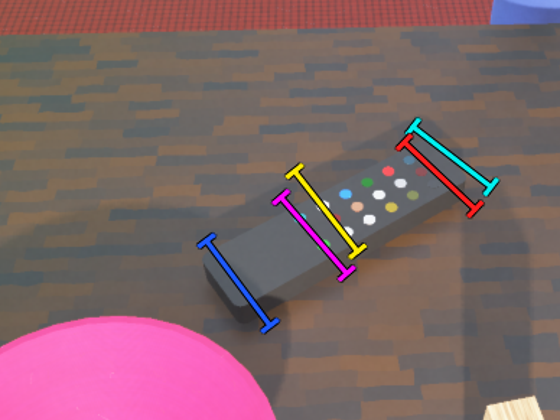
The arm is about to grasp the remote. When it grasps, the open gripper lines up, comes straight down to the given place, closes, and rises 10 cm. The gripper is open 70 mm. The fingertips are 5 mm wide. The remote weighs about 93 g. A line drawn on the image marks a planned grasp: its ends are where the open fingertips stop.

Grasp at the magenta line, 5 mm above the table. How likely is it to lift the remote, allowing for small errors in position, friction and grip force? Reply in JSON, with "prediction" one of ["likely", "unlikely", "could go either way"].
{"prediction": "likely"}
